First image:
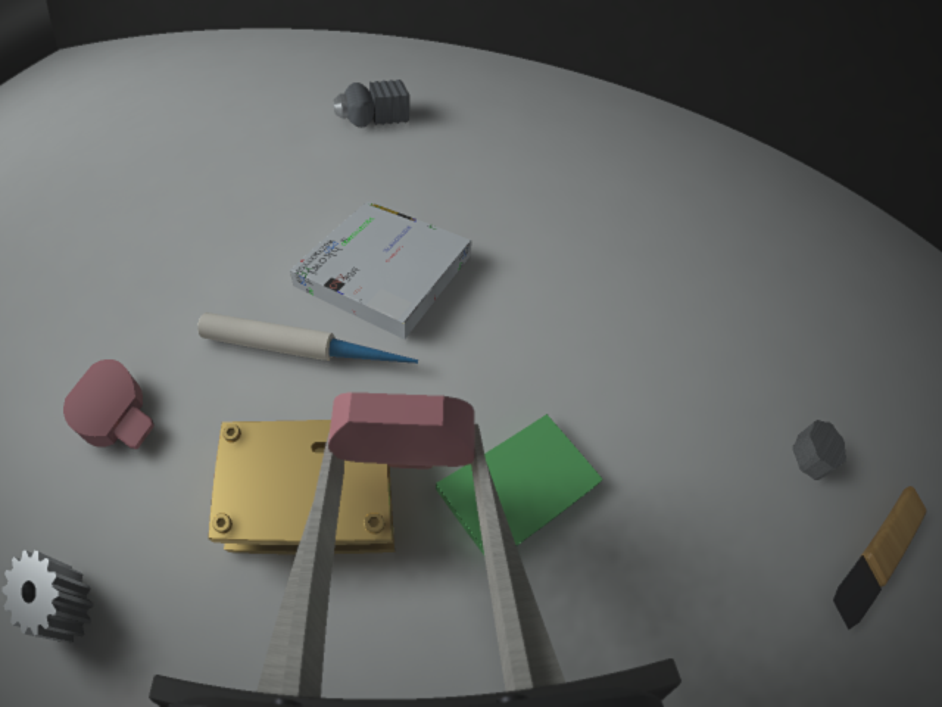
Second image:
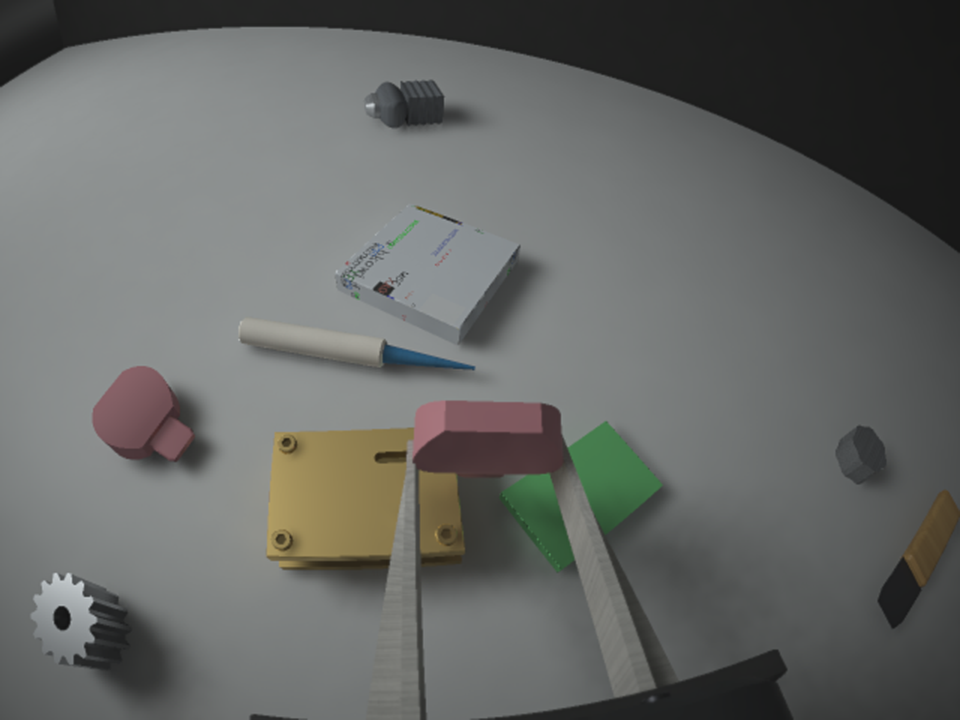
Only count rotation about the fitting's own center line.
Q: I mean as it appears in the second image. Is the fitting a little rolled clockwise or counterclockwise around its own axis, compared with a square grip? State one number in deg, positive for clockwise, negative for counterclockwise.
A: +5
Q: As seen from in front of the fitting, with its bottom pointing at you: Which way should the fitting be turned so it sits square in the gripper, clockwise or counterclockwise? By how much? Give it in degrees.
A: Clockwise, 5°
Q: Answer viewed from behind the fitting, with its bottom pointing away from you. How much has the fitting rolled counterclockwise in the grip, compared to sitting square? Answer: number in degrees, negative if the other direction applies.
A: -5
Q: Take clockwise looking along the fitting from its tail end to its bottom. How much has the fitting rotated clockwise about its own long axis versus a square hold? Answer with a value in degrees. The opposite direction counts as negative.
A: +5
